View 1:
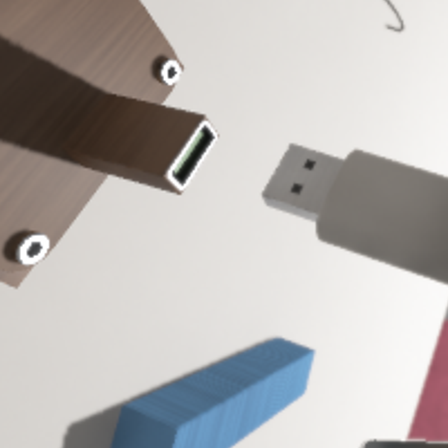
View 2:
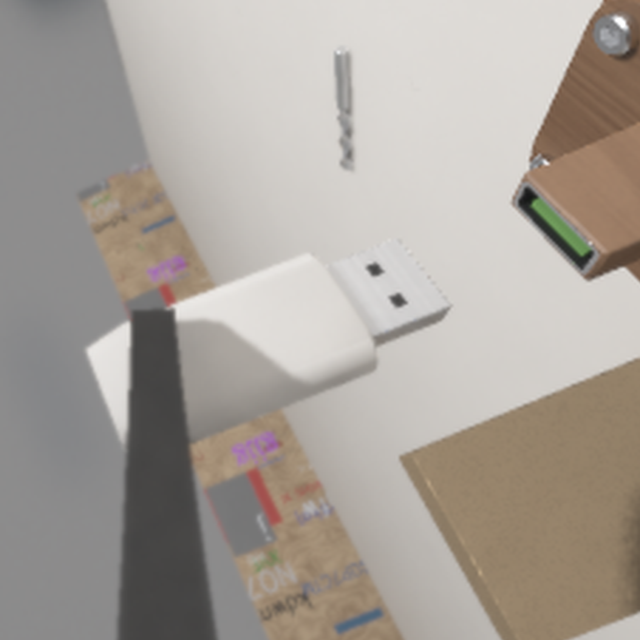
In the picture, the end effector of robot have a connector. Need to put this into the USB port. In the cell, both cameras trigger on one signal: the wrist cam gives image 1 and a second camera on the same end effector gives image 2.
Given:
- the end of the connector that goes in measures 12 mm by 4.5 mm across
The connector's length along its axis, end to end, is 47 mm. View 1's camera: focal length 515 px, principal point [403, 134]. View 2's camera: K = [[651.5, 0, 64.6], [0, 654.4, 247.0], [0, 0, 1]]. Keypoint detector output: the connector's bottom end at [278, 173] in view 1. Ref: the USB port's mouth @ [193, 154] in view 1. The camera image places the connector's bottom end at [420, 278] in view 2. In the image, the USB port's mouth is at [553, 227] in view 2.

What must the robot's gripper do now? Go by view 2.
Swing the connector's tail end 7° to the far side, pivoting on its leading end. Shift the connector 0.0007 m toward the bottom of the picture. Then guide it straight in.
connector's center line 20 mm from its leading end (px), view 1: [376, 205]
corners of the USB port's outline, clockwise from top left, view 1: [204, 122], [215, 137], [182, 187], [169, 174]
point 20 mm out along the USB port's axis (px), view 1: [280, 177]
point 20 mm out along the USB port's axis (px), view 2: [415, 286]
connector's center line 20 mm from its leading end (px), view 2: [287, 330]
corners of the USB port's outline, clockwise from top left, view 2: [526, 184], [595, 252], [582, 271], [516, 204]
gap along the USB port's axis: 0.0190 m
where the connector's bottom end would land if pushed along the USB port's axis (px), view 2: [550, 222]
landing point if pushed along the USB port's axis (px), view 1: [196, 152]

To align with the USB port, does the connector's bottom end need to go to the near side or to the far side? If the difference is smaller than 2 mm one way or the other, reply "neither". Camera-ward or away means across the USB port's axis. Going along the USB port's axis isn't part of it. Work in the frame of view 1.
neither

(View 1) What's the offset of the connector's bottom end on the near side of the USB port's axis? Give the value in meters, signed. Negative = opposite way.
-0.0005
